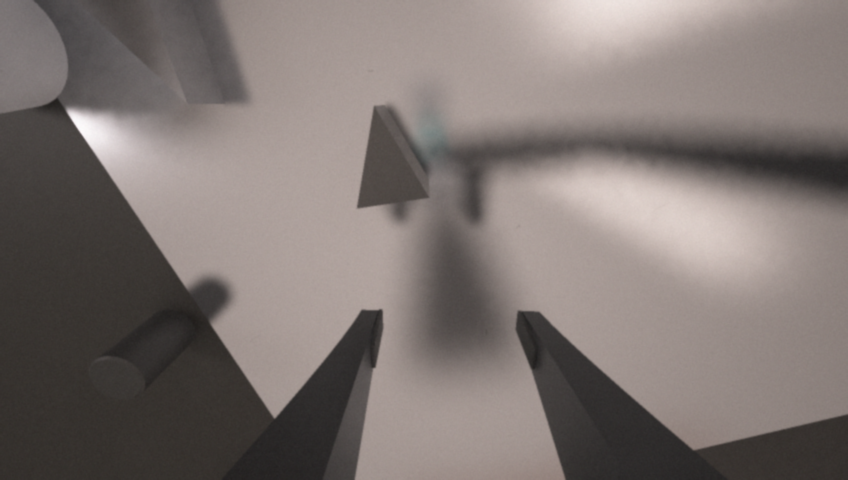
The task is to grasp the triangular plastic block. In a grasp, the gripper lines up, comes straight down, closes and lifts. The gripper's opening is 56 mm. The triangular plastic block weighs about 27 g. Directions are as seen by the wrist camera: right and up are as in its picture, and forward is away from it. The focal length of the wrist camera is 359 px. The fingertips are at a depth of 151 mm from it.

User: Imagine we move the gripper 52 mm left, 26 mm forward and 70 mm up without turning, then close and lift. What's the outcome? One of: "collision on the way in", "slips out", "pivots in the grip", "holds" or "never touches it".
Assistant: collision on the way in

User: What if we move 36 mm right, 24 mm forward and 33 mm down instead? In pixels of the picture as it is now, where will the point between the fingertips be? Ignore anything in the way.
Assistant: (520, 375)

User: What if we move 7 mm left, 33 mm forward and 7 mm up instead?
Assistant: (430, 291)

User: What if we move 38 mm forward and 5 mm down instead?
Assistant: (444, 312)

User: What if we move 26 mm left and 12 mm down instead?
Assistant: (387, 348)

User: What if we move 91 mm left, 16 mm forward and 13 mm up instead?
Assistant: (252, 284)

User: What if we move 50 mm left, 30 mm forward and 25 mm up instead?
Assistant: (346, 256)

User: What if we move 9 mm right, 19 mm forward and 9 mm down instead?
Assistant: (464, 330)

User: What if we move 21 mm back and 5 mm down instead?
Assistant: (453, 345)
